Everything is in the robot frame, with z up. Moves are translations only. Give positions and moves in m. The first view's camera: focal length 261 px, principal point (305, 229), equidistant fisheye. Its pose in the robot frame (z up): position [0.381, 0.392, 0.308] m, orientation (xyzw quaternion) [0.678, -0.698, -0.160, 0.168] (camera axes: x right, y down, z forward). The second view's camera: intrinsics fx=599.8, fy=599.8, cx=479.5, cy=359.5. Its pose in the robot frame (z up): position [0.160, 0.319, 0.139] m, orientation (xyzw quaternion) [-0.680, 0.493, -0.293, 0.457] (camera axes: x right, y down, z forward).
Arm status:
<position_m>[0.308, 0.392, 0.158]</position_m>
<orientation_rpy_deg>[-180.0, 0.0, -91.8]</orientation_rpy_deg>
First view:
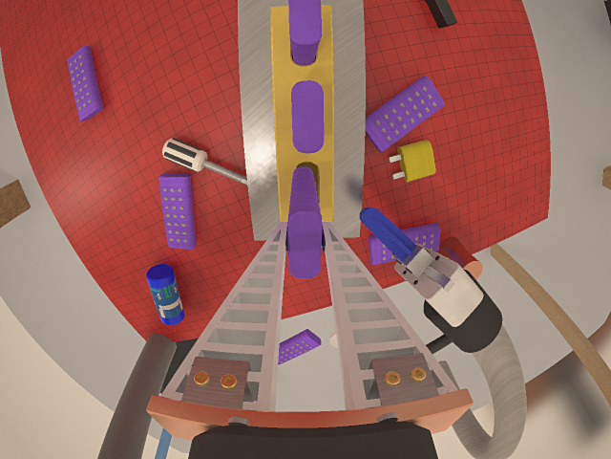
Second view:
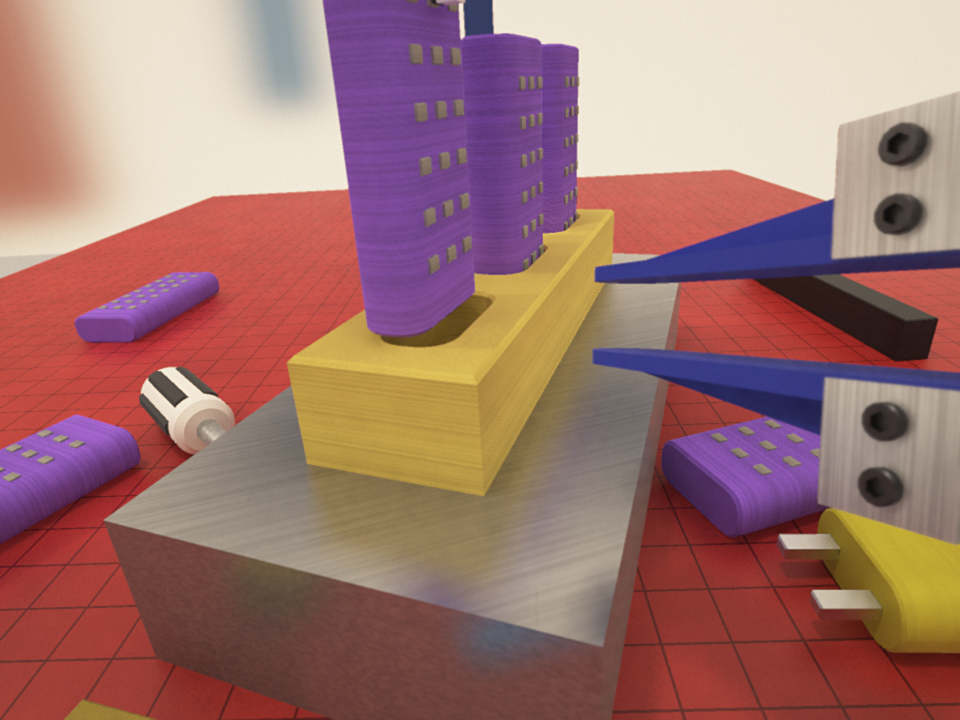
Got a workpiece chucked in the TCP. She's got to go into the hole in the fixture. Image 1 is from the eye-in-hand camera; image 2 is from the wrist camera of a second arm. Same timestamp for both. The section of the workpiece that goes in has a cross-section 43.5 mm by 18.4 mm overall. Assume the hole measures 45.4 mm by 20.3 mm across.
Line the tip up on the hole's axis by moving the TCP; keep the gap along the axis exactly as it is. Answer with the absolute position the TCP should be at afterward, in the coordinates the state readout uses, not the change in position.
[0.310, 0.388, 0.158]
